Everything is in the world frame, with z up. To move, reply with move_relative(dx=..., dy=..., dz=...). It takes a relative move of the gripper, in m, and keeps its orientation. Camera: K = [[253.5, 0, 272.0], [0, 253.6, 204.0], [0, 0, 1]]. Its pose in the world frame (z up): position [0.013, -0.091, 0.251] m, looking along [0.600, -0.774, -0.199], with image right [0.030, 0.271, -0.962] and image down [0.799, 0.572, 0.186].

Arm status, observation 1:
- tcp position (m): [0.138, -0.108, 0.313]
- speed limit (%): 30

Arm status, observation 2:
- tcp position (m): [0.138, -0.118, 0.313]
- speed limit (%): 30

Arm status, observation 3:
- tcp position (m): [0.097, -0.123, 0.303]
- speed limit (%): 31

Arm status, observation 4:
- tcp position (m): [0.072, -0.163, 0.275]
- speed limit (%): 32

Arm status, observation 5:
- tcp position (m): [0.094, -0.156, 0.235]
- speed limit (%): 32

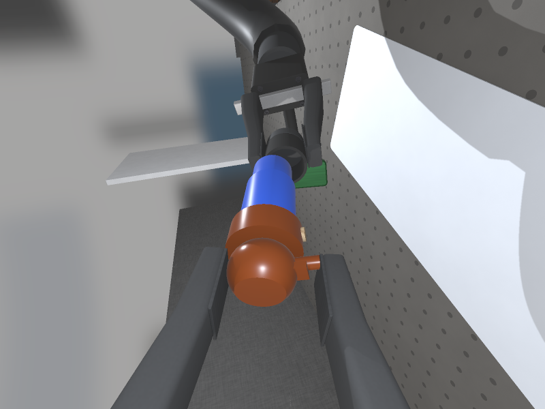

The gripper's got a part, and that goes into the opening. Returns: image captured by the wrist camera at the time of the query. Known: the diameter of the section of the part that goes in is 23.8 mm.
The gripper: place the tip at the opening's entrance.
move_relative(dx=-0.001, dy=-0.001, dz=-0.009)
